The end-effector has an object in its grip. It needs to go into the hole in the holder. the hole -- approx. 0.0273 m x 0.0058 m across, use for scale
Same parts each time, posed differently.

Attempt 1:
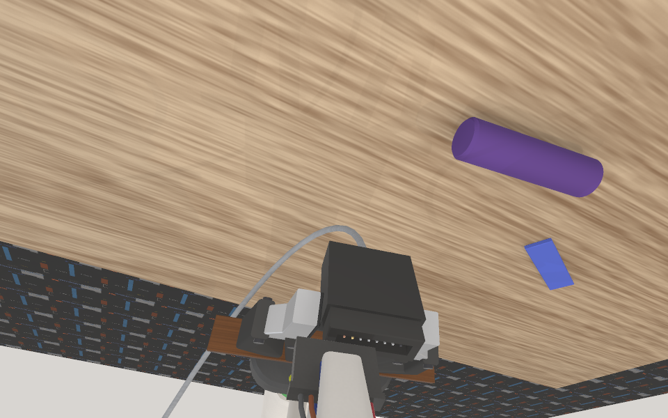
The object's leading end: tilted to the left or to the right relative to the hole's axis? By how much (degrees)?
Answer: 2° left

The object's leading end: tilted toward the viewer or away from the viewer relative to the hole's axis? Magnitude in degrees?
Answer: 6° away

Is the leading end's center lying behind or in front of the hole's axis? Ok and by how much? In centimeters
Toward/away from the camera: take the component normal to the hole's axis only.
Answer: 0.42 cm in front

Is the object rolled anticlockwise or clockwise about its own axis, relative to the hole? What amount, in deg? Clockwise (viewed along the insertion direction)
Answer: 0°

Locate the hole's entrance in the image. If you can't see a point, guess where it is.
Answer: (373, 345)

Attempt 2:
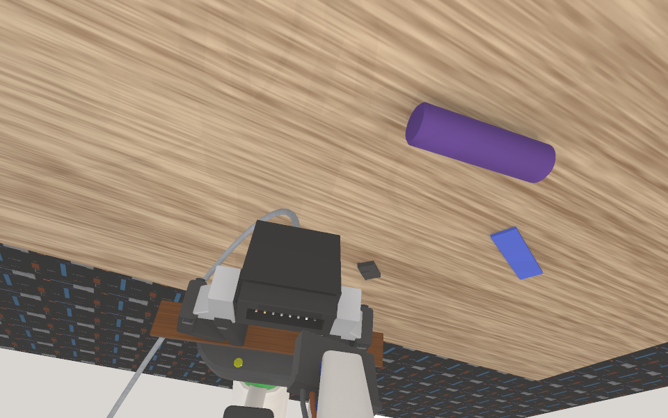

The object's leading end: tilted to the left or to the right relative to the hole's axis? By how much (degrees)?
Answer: 1° right

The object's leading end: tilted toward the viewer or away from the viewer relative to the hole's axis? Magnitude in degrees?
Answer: 4° away

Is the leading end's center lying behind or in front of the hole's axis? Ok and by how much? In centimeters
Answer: 0.26 cm behind

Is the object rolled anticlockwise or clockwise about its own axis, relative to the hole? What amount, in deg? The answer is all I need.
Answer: 14° clockwise

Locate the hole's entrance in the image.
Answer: (285, 319)
